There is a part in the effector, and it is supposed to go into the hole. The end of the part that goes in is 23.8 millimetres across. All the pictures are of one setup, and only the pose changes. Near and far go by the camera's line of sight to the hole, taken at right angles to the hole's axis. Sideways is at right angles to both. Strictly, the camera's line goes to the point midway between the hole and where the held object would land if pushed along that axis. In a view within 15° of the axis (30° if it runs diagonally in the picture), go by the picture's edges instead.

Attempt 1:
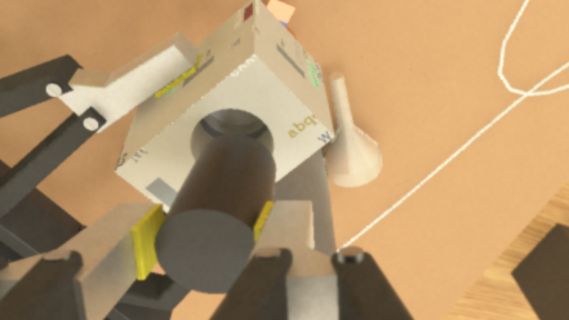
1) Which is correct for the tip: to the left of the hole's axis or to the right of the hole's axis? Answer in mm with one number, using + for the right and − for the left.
2

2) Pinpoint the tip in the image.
(237, 167)

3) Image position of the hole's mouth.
(232, 145)

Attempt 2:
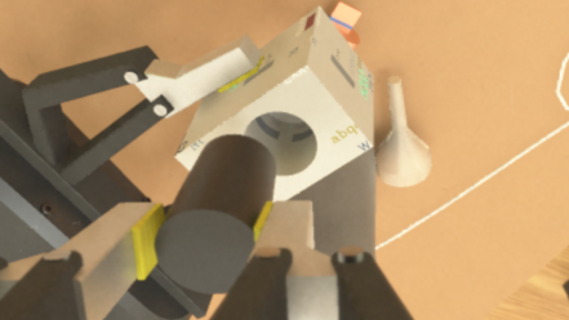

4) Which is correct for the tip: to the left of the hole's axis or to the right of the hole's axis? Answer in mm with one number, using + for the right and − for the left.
-10

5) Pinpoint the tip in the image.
(237, 167)

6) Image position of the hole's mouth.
(280, 144)

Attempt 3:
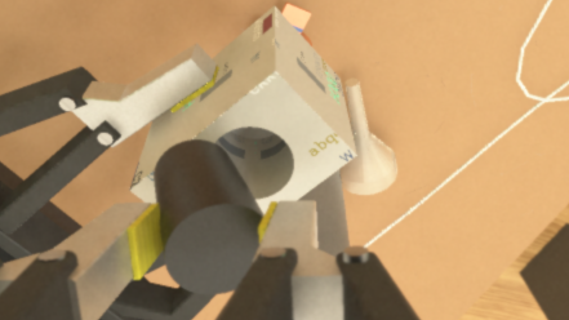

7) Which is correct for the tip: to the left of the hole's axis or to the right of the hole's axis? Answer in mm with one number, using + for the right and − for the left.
-15

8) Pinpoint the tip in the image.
(194, 174)

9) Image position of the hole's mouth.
(251, 164)

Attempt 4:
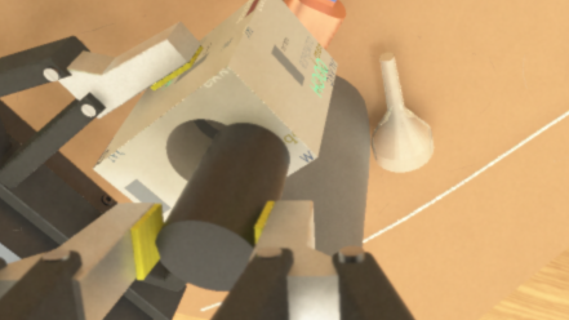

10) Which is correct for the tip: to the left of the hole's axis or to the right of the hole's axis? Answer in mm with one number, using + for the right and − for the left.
10

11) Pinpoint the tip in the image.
(251, 153)

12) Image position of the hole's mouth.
(209, 156)

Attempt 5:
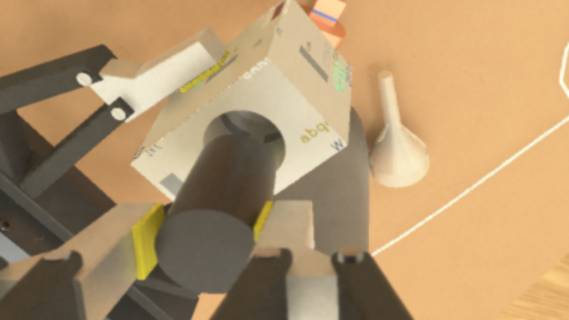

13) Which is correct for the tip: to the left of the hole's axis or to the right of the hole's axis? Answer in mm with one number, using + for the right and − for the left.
0

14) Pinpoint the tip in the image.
(237, 167)

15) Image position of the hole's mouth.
(244, 147)

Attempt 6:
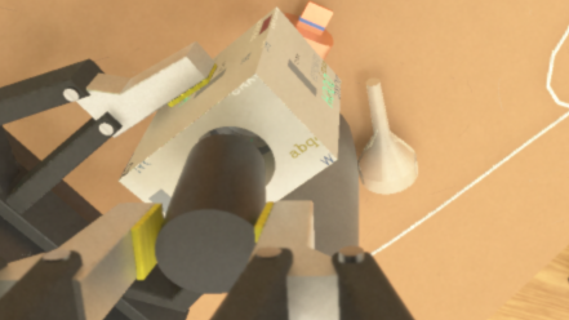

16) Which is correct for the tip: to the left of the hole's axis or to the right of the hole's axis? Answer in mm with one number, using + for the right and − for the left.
-2

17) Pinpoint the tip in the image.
(226, 167)

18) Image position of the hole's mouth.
(233, 162)

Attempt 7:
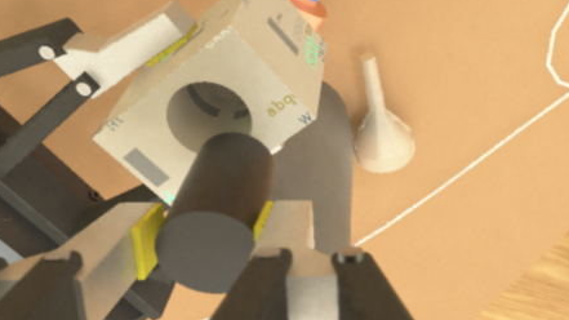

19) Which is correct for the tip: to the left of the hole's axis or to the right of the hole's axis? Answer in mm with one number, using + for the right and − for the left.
11

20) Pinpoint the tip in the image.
(236, 165)

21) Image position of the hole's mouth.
(209, 120)

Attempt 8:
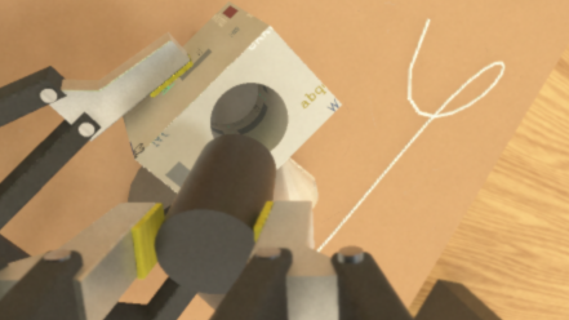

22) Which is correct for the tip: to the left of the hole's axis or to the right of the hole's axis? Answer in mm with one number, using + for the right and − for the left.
-9

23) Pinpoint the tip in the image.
(237, 167)

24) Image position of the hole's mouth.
(250, 121)
